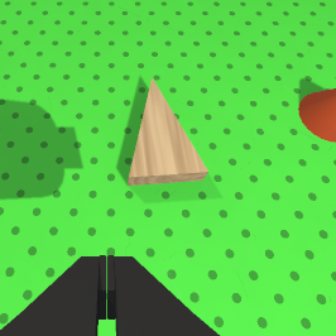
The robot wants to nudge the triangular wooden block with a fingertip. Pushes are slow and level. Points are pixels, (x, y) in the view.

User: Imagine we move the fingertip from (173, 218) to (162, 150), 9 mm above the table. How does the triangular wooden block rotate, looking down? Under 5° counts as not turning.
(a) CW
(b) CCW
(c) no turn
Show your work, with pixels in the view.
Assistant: In the view, it goes mostly up.
The center of mass is at (160, 143).
The push's line passes through the center of mass.
Pushing up, through the center of mass, slides it with almost no turn.
Answer: c
